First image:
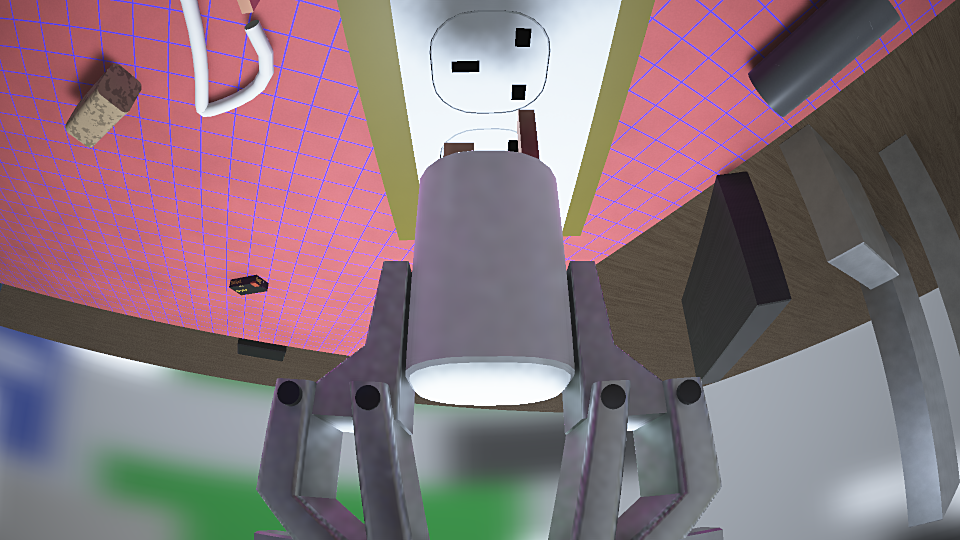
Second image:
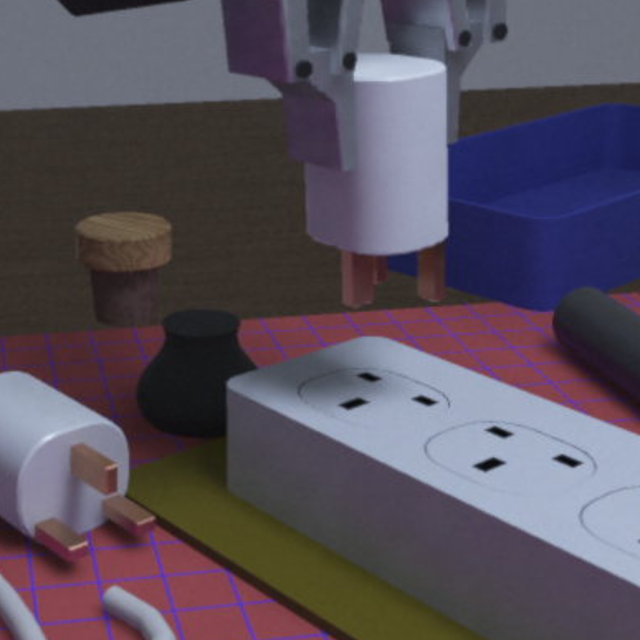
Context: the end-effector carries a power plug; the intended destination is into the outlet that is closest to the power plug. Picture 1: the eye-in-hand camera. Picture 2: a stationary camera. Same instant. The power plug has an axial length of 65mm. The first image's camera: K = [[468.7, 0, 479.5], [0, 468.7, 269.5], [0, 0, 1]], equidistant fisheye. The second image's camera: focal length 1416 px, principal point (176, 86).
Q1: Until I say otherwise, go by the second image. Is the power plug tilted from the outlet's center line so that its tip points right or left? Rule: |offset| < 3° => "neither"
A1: neither

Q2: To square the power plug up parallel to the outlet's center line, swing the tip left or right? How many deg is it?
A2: 2° left

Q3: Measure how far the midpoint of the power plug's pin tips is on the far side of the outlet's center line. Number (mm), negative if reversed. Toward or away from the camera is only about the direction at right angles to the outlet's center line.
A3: -4

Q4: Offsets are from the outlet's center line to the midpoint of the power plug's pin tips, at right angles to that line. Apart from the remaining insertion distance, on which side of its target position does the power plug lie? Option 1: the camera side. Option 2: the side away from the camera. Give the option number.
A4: 1

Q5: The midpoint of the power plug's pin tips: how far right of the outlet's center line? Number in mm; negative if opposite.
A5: 1
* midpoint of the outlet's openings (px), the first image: (490, 66)
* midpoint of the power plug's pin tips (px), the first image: (487, 146)
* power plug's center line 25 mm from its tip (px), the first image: (488, 222)
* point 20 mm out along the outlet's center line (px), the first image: (493, 109)
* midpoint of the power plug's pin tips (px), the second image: (378, 297)
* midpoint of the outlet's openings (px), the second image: (372, 397)
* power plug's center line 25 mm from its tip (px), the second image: (376, 209)
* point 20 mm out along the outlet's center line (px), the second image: (373, 329)
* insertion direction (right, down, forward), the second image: [0.01, 0.98, 0.18]
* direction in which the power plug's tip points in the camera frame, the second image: [0.05, 0.98, 0.19]
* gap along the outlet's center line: 31 mm
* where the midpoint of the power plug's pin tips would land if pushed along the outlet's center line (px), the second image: (376, 402)
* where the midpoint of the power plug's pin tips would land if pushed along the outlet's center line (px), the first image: (483, 74)
